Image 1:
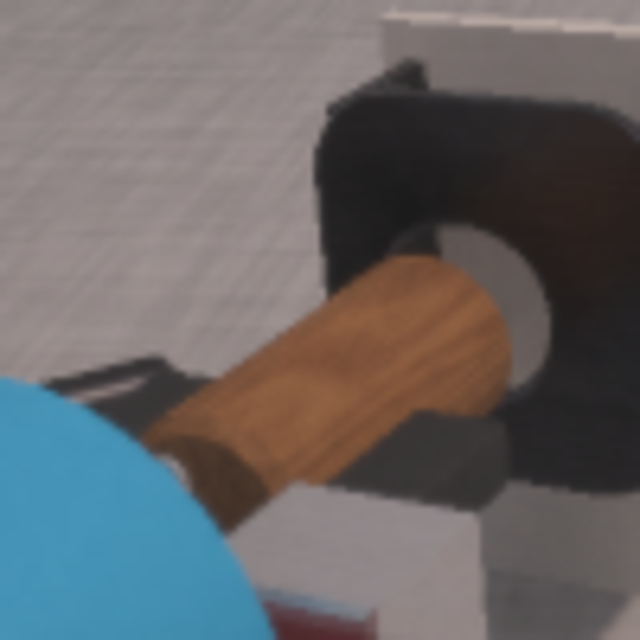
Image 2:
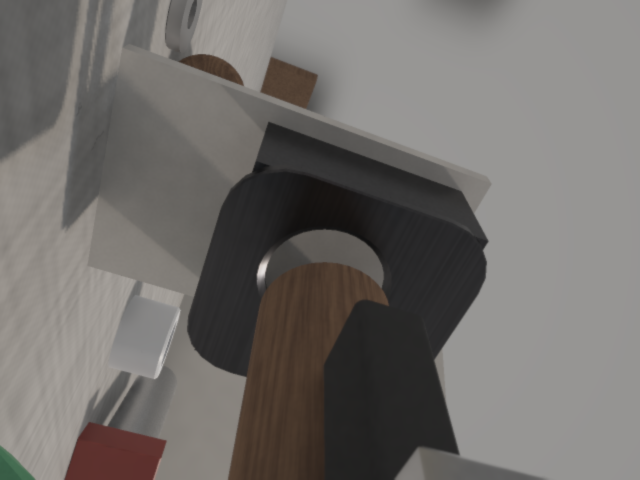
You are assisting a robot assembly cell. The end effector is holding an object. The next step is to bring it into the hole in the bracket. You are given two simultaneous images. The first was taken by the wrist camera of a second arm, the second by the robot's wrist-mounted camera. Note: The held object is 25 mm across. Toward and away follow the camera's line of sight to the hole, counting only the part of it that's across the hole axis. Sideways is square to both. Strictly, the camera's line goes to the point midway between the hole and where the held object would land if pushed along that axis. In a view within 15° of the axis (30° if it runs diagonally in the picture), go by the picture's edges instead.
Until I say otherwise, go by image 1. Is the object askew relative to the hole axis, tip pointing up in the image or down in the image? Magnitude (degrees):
0°
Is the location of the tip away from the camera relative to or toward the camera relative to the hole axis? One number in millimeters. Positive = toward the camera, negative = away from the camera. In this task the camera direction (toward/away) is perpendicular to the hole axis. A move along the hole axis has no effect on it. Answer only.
0.1
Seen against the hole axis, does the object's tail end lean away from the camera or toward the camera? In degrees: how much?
0°
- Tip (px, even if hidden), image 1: [435, 336]
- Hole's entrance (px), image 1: [463, 314]
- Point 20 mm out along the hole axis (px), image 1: [394, 369]
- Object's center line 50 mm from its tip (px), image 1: [238, 492]
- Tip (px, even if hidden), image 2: [324, 310]
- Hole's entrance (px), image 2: [324, 284]
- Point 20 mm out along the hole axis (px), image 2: [323, 352]
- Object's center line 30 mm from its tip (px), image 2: [323, 441]
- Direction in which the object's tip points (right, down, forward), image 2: [0.01, -0.51, 0.86]
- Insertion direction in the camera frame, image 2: [0.01, -0.51, 0.86]
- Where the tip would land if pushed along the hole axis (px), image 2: [324, 284]
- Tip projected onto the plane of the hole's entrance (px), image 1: [463, 314]
